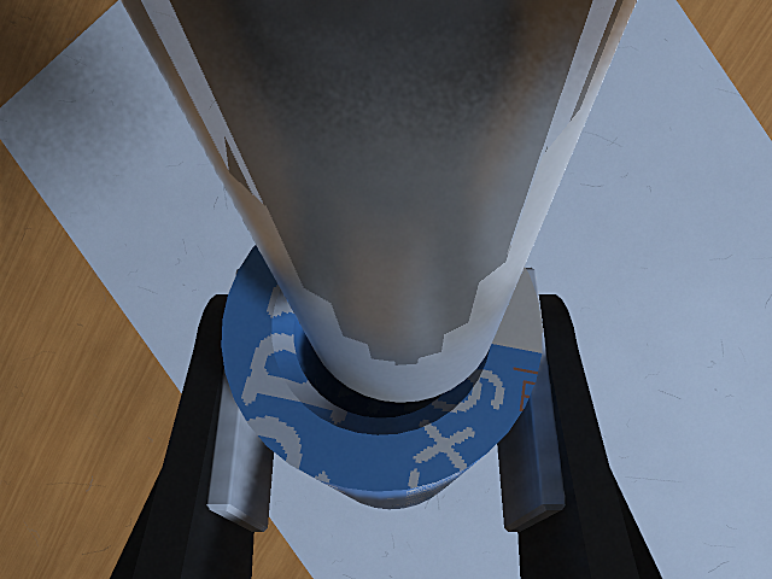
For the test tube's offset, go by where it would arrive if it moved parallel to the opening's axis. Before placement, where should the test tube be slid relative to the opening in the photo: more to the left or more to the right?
It should be slid more to the left.
